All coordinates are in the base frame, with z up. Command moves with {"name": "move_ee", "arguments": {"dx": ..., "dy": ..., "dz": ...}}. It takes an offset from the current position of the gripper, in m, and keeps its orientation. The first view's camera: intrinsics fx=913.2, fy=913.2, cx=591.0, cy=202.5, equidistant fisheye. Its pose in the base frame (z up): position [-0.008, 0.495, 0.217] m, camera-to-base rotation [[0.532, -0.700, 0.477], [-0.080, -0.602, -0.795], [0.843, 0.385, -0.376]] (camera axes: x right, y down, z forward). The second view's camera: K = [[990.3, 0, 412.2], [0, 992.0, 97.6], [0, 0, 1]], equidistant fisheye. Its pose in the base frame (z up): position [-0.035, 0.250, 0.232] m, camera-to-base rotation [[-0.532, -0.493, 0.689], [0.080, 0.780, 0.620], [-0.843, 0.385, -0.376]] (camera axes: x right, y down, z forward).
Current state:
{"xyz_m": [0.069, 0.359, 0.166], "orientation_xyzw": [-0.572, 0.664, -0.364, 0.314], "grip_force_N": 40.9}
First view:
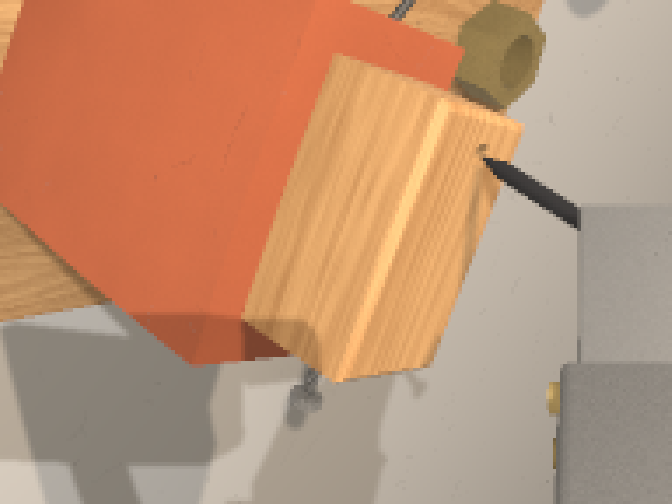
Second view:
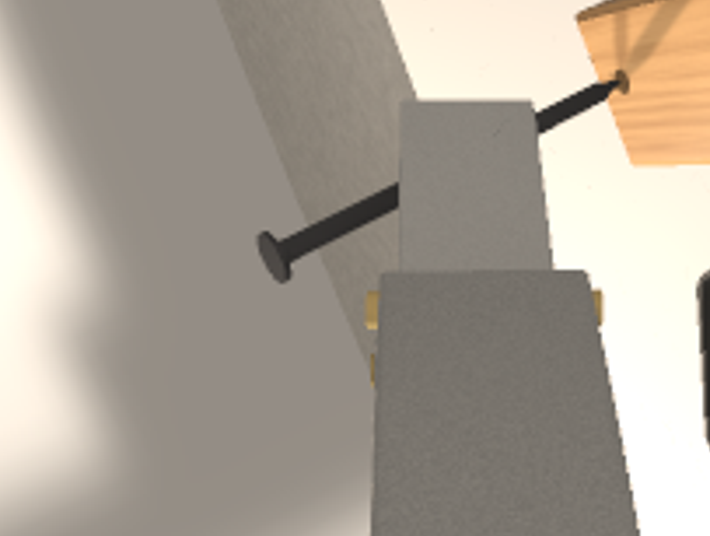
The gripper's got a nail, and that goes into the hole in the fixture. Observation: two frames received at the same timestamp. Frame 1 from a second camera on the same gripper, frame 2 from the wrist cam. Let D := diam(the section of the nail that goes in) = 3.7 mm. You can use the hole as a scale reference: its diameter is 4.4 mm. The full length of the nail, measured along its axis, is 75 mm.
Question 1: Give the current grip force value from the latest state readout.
40.9 N
